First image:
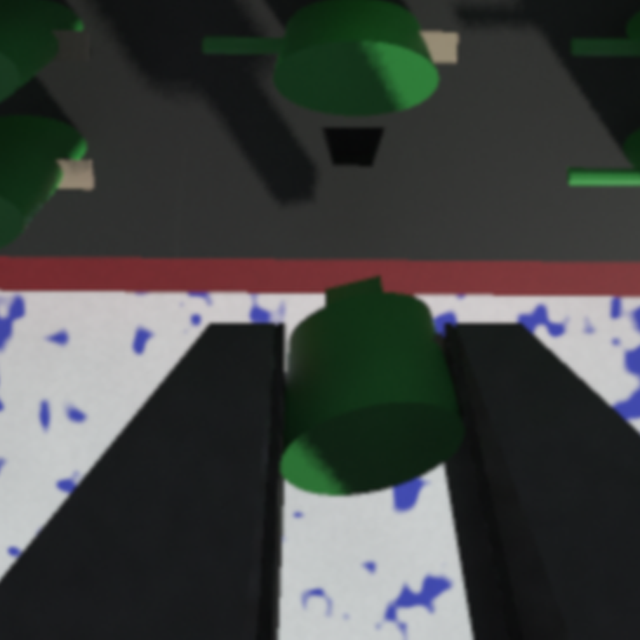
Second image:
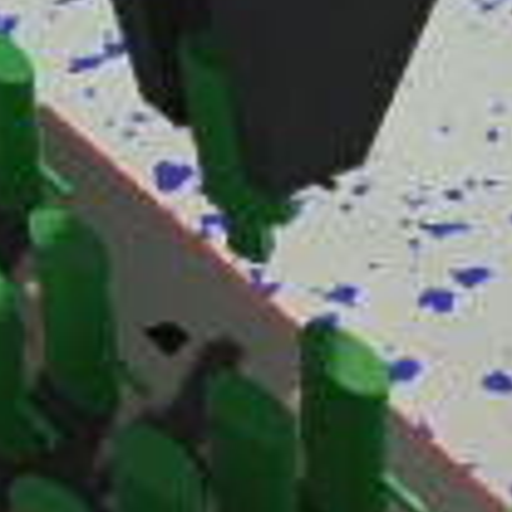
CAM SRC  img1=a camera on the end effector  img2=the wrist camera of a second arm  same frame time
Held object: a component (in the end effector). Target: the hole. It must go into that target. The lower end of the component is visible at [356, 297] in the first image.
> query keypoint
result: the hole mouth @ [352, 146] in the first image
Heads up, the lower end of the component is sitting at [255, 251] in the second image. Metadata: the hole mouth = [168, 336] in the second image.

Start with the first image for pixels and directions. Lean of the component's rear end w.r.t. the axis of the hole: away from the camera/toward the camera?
toward
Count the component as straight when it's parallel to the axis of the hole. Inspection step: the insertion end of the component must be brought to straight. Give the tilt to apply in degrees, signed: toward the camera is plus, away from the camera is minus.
4°
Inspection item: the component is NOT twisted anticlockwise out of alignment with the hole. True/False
False
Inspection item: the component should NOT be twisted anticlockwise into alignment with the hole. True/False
True
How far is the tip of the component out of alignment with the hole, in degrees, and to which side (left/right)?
2 degrees, left
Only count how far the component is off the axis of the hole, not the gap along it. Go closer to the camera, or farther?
Closer.
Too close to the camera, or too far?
Too far.
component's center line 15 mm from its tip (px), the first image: [364, 368]
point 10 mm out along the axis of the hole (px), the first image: [353, 181]
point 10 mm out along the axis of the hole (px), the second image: [163, 268]
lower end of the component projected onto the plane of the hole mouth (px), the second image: [256, 287]
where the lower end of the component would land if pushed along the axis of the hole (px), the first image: [356, 273]
